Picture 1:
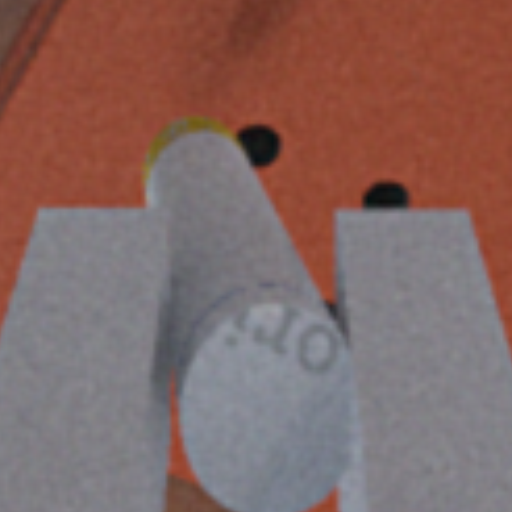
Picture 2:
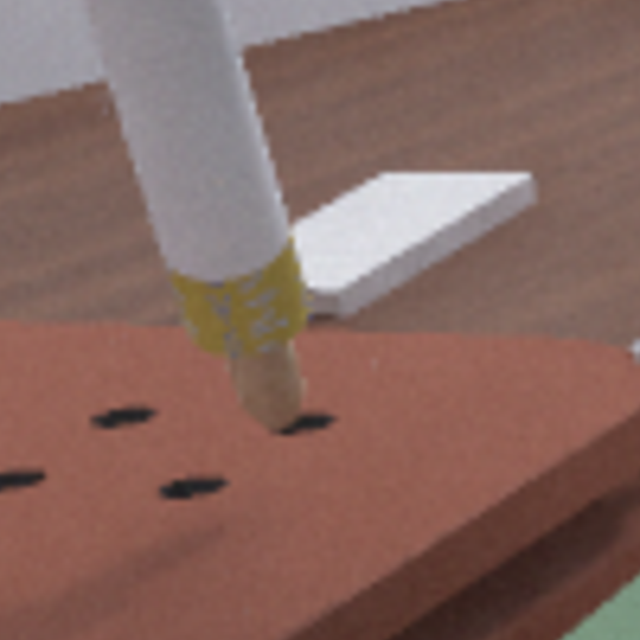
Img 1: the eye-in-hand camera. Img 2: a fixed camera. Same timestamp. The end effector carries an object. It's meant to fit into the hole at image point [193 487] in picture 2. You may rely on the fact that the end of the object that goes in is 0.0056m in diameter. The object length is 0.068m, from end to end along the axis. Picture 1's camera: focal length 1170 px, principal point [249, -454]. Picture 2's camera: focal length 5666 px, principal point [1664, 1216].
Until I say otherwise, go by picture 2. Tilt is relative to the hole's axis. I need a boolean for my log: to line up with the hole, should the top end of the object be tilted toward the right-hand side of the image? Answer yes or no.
yes
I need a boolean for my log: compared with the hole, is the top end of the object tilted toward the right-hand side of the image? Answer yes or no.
no
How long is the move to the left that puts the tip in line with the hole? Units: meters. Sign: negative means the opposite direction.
0.0079
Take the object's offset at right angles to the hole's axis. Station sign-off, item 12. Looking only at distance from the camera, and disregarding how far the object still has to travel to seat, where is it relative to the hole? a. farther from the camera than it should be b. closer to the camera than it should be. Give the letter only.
b
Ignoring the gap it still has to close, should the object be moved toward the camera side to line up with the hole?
No
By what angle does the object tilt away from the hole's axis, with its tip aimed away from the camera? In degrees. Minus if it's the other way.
26
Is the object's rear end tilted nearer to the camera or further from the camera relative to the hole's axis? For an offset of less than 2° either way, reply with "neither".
Nearer
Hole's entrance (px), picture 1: [256, 146]
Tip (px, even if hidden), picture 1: [186, 147]
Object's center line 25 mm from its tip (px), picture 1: [205, 205]
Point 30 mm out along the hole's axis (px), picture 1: [284, 364]
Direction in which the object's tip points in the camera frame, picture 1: [-0.12, 0.28, 0.95]
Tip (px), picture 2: [278, 416]
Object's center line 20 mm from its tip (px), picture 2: [224, 234]
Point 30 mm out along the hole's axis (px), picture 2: [128, 140]
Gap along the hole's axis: 0.0069 m
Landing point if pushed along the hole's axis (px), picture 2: [292, 495]
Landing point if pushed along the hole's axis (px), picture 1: [184, 106]
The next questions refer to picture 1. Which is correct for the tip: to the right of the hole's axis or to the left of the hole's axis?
Left
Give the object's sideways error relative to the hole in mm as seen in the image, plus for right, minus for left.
-8.1 mm
